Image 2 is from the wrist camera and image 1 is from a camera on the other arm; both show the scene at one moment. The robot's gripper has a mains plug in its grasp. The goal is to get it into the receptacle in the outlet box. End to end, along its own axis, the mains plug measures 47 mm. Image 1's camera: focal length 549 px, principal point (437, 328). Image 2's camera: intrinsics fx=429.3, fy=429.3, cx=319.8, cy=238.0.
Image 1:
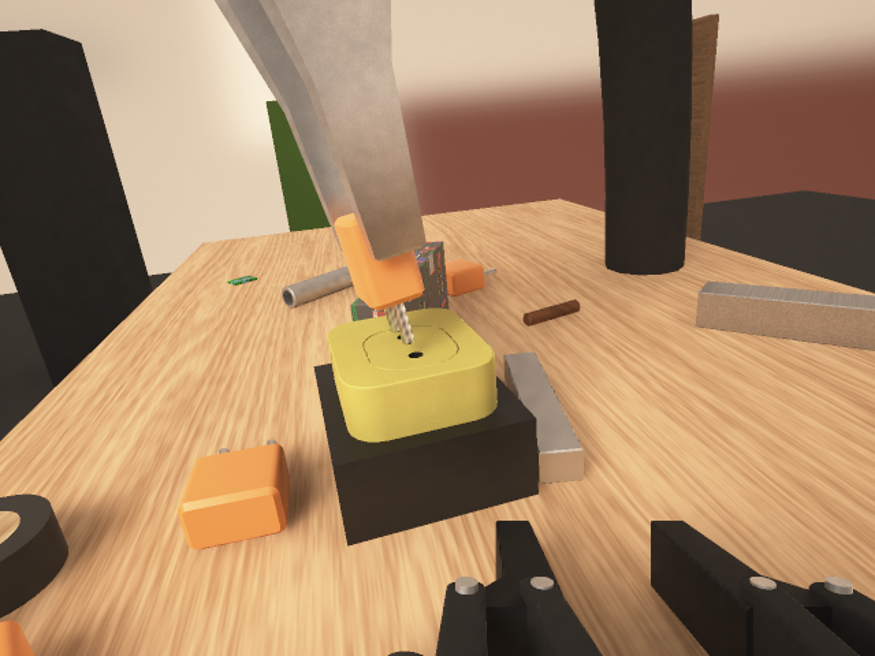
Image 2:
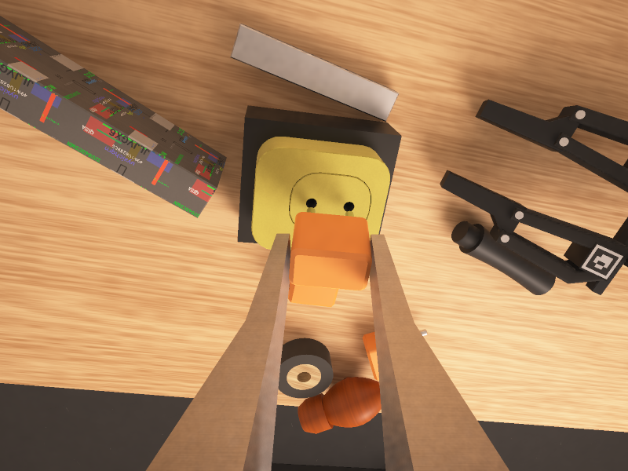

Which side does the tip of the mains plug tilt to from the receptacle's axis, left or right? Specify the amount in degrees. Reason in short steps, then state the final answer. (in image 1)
Tip at (402, 336)
20 mm back along its center line: (386, 285)
If it were straight, that would be at (396, 284)
The difference has a component of 9.5 px left
At about 2.82 px/mm, that's 9.5 / 2.82 = 3.4 mm
Its back end leans asin(3.4 / 20) = 10° that way, so its tip points right
Answer: Right, 10 degrees

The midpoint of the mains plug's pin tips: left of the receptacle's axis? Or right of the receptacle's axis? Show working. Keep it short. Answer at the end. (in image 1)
Tip at (402, 336), receptacle at (409, 345)
Gap along the axis ≈ 3.9 mm
Pushed straight in, it lands at (403, 346)
Its miss has a component of 5.9 px left
Scale that way ≈ 2.71 px/mm
Offset = 5.9 / 2.71 = 2.2 mm
Answer: Left

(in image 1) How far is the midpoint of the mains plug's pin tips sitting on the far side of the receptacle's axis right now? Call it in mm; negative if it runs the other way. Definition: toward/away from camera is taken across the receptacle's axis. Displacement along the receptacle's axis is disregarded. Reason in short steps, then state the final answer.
Image 1: tip at (402, 336), receptacle at (409, 345)
Image 2: tip at (330, 212), receptacle at (330, 205)
Let g be the gap along the axis, d the offset away from image 1's camera, and s the offset to the right in image 1
s ≈ -2.2 mm
In image 1 it looks 3.6 mm out along the axis: 0.92 g + 0.38 d = 3.6
In image 2 it looks -1.1 mm across the axis (right is positive): -0.82 d + 0.58 s = -1.1
Solving: g = 4.0 mm, d = -0.2 mm
Answer: -0.2

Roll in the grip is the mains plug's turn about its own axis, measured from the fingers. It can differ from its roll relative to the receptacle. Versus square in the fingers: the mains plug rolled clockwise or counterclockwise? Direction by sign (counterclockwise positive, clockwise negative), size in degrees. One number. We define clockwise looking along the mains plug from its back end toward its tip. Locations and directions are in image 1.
-6

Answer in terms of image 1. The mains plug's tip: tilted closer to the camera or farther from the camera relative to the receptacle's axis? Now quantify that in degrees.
Closer, 4 degrees

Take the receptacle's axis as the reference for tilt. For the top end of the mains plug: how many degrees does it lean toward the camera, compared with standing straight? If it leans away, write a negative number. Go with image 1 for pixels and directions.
-4°

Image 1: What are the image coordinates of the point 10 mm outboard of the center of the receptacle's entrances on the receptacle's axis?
(406, 320)

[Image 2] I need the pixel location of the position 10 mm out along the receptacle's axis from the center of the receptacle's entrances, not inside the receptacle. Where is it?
(332, 213)

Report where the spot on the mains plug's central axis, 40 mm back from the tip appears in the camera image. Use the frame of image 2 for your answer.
(329, 263)

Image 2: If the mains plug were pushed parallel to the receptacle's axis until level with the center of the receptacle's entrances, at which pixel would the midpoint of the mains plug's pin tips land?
(329, 209)
